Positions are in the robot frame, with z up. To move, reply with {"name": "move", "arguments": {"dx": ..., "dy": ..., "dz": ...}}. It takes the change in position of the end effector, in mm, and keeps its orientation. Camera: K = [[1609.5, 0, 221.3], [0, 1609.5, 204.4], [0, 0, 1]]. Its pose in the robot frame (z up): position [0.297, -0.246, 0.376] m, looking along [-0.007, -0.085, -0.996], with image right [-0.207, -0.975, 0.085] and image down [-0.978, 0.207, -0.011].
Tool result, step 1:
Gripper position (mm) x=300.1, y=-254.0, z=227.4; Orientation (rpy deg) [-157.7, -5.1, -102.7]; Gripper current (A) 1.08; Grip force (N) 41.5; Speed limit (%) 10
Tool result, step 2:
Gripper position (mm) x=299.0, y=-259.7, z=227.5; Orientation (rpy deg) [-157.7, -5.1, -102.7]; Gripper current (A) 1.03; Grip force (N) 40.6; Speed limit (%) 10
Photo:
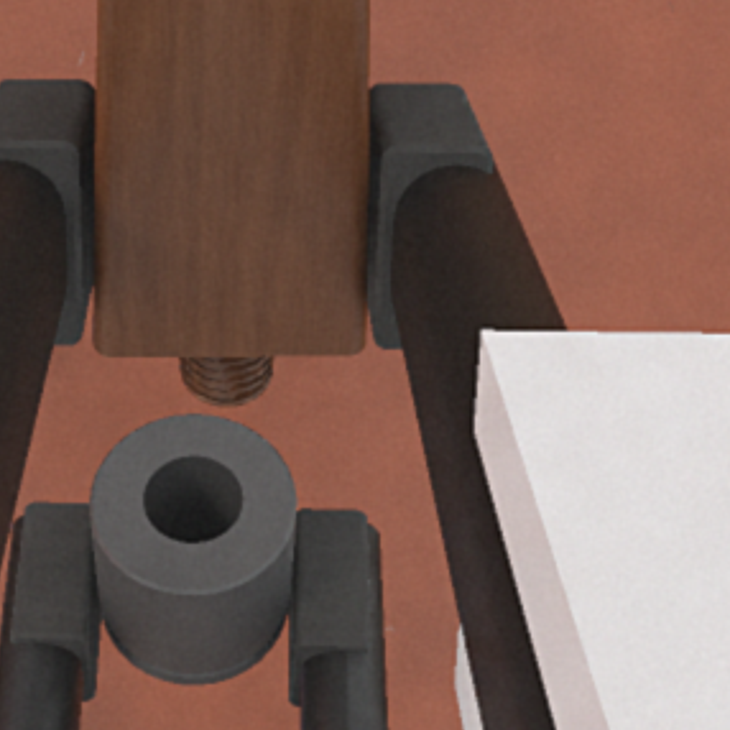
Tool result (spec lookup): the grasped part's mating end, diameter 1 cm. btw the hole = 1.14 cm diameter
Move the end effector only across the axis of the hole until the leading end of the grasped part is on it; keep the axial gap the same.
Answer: {"name": "move", "arguments": {"dx": -0.8, "dy": 4.0, "dz": 1.1}}
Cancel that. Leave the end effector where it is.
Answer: {"name": "move", "arguments": {"dx": 0.0, "dy": 0.0, "dz": 0.0}}
